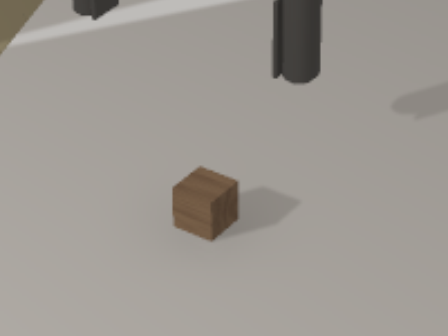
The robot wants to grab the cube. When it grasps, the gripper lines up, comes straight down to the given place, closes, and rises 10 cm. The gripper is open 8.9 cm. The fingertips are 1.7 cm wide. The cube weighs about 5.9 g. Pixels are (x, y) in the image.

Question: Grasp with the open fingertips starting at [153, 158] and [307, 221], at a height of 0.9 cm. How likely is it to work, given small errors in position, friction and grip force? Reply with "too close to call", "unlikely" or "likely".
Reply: too close to call
